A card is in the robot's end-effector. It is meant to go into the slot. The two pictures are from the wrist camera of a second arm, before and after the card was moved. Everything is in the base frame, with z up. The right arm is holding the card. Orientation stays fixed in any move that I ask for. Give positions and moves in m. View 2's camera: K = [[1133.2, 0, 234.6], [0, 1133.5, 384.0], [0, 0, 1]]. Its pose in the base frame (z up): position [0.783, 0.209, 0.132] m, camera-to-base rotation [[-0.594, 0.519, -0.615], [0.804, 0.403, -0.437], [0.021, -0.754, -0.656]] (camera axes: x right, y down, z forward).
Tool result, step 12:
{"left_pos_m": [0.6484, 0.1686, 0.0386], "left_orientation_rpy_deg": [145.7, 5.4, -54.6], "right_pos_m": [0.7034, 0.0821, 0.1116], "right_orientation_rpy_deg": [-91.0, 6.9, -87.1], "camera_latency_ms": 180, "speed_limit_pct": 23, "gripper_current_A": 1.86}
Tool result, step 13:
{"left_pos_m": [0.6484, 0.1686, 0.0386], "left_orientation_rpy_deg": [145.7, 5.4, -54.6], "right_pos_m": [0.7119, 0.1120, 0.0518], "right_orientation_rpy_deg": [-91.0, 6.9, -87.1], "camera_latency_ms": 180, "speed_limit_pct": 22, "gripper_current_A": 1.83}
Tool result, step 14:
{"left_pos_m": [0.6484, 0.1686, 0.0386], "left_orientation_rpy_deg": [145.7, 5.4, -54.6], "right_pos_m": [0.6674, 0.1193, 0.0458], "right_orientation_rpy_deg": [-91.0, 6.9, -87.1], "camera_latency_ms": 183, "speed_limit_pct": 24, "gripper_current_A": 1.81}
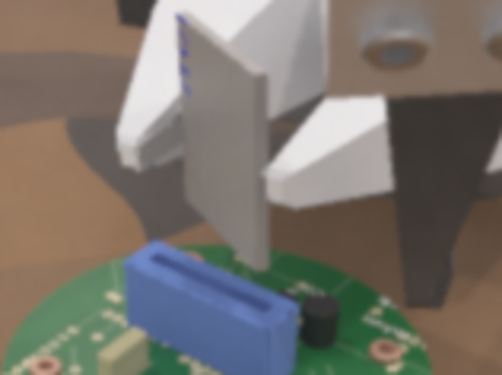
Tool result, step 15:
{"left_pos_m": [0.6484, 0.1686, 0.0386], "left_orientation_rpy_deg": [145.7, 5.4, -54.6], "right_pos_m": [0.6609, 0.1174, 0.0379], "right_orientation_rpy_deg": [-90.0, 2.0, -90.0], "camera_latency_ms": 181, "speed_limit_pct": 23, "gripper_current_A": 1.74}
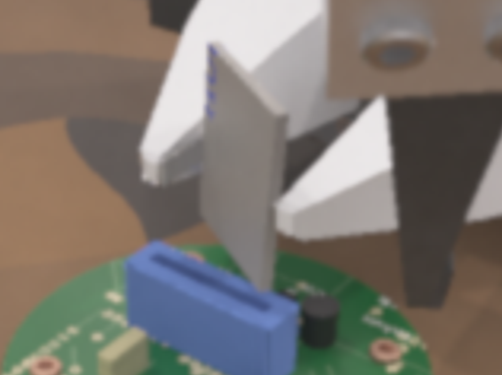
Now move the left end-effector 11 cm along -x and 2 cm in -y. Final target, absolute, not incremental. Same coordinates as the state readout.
[0.5384, 0.1486, 0.0386]
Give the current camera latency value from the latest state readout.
181 ms
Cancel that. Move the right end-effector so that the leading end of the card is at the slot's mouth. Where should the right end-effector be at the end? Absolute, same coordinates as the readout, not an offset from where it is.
[0.6668, 0.1168, 0.0346]
